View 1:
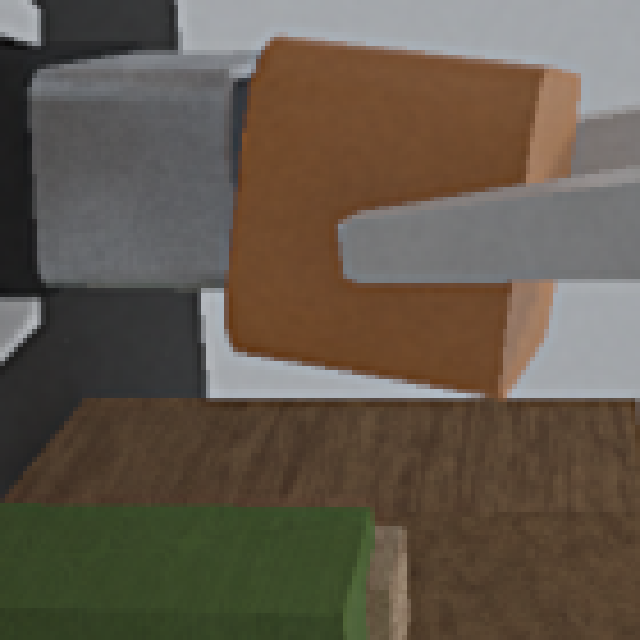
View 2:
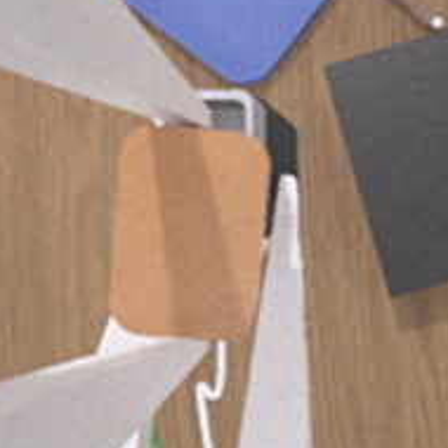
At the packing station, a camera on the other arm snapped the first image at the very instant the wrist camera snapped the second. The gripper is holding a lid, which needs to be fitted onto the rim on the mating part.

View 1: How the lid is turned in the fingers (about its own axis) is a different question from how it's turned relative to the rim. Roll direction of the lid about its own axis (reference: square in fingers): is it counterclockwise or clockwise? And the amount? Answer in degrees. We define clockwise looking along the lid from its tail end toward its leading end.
4 degrees clockwise
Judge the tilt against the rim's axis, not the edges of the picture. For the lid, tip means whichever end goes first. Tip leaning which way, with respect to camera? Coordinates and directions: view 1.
Away from the camera.
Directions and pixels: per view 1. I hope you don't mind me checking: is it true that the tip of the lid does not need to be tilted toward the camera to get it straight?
No
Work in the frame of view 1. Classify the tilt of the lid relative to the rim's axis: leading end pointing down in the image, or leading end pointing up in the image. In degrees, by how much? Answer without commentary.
7 degrees up
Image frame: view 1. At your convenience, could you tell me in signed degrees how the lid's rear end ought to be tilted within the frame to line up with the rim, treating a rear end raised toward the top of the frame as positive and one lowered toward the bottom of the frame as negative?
+7°
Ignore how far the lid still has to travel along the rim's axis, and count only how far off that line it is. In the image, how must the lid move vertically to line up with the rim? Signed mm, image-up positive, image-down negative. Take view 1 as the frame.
+2.5 mm
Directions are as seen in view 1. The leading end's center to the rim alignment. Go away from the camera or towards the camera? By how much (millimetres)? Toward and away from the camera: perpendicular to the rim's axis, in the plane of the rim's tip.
13.1 mm away
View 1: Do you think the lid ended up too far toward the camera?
Yes
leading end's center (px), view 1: (301, 186)
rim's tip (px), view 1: (271, 160)
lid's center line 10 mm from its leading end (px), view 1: (403, 200)
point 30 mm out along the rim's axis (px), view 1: (561, 162)
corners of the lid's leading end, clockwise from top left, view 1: (253, 30), (367, 50), (336, 301), (215, 364)
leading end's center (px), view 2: (202, 224)
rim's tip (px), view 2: (206, 165)
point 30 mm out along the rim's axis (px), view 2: (168, 158)
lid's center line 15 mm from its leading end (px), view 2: (193, 230)
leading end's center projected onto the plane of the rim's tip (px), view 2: (209, 223)
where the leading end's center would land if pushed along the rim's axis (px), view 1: (237, 185)
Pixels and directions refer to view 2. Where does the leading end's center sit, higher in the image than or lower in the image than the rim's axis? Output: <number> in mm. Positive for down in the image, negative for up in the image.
13.3
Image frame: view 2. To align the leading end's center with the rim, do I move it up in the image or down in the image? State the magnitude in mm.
13.3 mm up
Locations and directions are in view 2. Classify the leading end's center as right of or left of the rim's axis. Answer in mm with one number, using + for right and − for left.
0.7
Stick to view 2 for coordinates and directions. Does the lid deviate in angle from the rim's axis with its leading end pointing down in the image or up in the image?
up
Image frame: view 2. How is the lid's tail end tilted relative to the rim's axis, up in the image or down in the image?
down
